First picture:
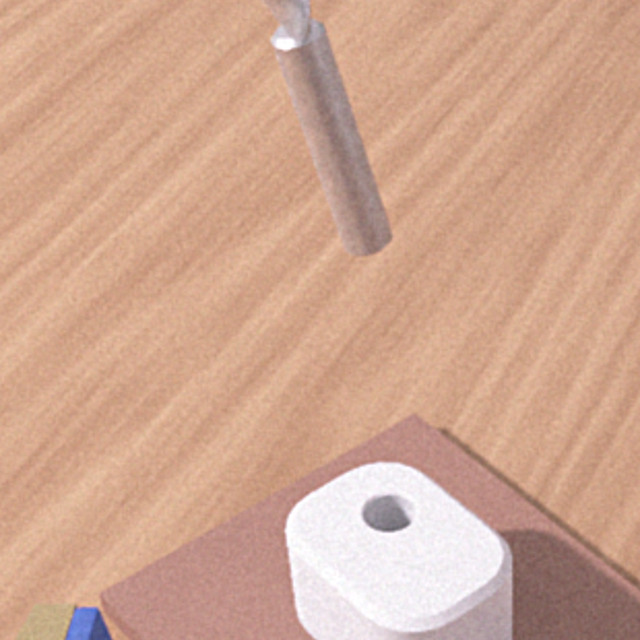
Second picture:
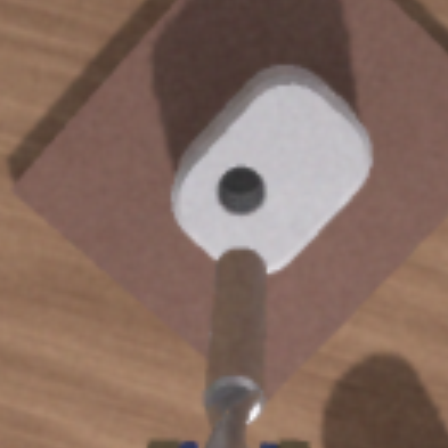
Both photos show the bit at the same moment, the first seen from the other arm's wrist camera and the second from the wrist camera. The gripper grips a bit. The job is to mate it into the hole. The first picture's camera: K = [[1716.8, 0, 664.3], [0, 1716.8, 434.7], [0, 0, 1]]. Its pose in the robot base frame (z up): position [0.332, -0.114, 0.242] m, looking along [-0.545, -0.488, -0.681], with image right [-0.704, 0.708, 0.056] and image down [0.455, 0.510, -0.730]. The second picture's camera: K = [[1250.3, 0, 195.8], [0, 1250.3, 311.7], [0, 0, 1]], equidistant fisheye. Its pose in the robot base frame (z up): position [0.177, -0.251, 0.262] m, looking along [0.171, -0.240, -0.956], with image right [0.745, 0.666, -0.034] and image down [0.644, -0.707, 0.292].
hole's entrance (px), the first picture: [390, 511]
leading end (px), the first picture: [369, 244]
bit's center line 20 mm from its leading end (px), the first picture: [331, 130]
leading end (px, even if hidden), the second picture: [240, 267]
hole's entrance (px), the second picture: [241, 190]
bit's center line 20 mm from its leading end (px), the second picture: [237, 337]
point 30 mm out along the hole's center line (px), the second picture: [241, 225]
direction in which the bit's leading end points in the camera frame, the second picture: [0.05, -0.50, 0.87]
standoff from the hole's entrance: 57.4 mm
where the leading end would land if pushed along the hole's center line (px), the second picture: [240, 190]
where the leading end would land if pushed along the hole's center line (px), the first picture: [390, 511]

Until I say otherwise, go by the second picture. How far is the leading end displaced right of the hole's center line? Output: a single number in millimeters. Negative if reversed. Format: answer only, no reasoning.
-0.1

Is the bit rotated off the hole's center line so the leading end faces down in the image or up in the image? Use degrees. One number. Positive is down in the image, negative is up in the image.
-13

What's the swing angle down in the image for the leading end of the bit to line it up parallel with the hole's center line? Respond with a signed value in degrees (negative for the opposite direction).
13

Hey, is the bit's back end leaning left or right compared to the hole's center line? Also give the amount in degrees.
1 deg left
